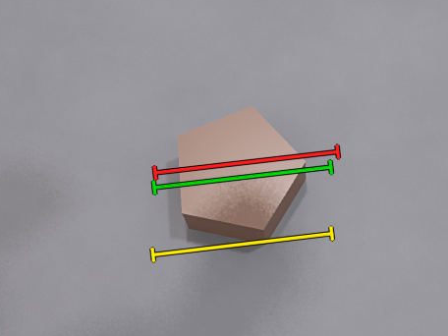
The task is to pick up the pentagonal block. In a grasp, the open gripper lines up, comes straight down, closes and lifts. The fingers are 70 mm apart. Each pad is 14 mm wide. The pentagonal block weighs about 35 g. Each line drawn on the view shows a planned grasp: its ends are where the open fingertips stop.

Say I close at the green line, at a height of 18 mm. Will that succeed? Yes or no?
Yes
